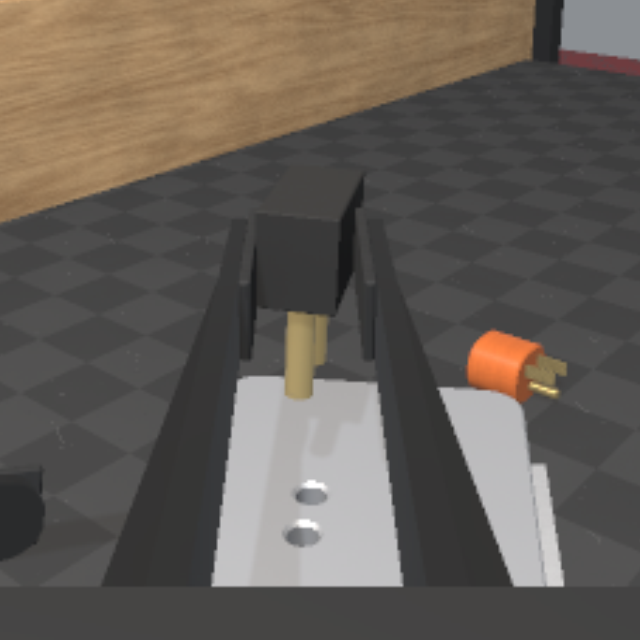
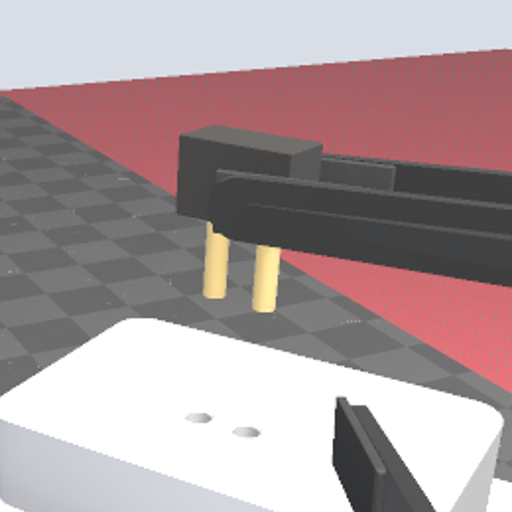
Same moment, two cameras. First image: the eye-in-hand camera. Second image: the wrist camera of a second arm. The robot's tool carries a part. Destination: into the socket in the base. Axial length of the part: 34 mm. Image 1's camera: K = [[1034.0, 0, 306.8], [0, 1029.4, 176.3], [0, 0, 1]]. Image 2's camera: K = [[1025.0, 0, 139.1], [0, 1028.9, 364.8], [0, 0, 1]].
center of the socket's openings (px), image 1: [307, 512]
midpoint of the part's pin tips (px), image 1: [305, 375]
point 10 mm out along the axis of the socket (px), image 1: [307, 465]
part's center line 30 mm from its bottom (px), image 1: [312, 213]
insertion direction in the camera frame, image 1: [0.00, 0.95, 0.31]
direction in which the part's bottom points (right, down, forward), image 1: [-0.04, 0.95, 0.32]
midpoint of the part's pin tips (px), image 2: [238, 301]
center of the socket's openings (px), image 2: [222, 422]
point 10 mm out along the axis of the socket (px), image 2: [224, 382]
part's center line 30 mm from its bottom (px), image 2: [249, 159]
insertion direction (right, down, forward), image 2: [-0.01, 0.90, 0.44]
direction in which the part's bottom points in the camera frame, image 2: [-0.03, 0.91, 0.41]
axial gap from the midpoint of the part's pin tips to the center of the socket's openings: 29.6 mm
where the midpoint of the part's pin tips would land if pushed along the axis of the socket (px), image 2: [231, 425]
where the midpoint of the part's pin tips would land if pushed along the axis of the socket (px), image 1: [305, 520]
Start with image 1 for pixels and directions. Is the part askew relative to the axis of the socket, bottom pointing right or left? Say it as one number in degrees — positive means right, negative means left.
-2
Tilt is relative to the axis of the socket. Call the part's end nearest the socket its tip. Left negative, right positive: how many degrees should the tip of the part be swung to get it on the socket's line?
2°
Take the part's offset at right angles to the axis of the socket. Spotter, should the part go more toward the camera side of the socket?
No
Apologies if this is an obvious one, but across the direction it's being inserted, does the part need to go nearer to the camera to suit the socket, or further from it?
further
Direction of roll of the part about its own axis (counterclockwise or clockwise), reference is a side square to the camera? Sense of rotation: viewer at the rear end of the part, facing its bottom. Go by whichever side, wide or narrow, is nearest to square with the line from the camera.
clockwise
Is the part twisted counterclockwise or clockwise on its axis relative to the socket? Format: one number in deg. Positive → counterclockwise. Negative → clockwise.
-4
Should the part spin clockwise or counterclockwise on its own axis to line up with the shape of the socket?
counterclockwise
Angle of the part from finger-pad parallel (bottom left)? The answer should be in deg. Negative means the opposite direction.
2
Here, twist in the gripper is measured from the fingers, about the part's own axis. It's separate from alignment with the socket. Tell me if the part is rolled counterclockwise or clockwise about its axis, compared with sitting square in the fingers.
clockwise
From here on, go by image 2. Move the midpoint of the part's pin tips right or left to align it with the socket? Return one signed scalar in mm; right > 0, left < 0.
-2.2
